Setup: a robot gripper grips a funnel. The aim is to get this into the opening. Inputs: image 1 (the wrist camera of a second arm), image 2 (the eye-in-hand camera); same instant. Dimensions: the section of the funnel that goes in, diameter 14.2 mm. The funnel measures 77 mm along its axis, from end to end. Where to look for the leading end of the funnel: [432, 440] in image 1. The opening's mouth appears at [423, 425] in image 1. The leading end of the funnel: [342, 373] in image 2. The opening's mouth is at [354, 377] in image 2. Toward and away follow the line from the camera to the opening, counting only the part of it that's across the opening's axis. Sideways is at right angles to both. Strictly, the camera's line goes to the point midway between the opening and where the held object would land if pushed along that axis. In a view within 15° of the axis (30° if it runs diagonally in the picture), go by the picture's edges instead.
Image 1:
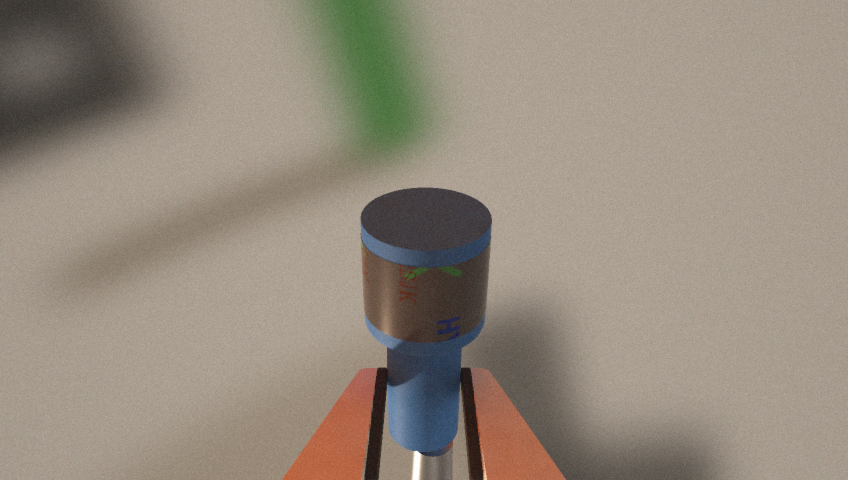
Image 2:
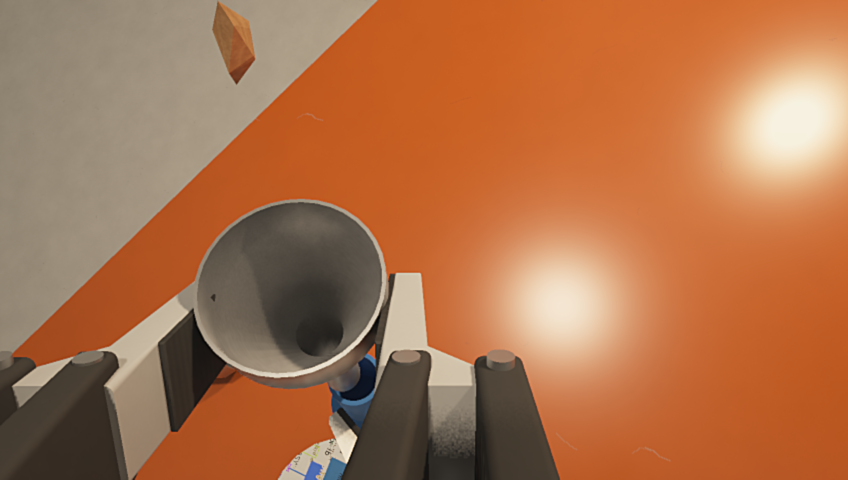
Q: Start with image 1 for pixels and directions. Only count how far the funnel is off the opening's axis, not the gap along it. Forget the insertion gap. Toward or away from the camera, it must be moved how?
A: Toward the camera
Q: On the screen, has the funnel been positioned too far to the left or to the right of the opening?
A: It has been positioned too far to the right.
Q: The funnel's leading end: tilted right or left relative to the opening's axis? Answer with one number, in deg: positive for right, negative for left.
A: +1
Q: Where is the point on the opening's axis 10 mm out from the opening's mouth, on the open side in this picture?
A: [422, 451]
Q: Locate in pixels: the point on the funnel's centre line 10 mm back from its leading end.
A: [431, 465]
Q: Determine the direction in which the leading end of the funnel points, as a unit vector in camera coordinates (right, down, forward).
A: [0.02, -0.86, -0.51]
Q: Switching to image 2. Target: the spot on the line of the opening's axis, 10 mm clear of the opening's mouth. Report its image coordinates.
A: [350, 370]
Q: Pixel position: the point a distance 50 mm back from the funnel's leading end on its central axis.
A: [314, 323]
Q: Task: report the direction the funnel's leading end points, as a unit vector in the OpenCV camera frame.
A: [0.02, 0.46, 0.89]
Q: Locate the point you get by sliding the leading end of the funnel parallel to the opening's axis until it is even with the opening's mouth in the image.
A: [346, 379]
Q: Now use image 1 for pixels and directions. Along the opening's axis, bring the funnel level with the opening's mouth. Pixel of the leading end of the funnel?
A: [432, 420]
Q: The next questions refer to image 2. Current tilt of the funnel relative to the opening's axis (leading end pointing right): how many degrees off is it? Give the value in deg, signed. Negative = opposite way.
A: -1
